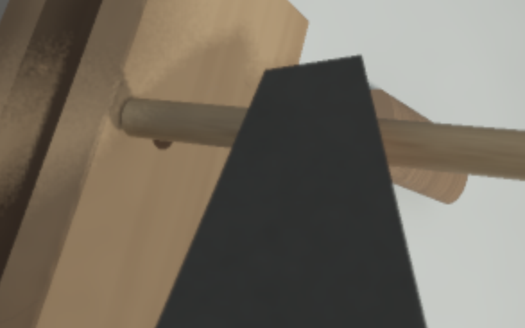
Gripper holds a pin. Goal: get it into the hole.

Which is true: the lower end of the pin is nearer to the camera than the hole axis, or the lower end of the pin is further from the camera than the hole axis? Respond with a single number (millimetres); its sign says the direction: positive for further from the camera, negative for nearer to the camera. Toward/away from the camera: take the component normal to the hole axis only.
-8.2
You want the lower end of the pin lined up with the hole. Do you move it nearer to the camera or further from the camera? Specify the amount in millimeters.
further, 8.2 mm
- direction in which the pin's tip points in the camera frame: [-0.89, -0.02, 0.46]
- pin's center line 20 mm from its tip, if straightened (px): x=267, y=130
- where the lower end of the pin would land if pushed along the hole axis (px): x=126, y=116
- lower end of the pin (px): x=134, y=117
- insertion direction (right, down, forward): [-0.89, -0.02, 0.46]
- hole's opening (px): x=164, y=130
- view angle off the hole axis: 52 degrees
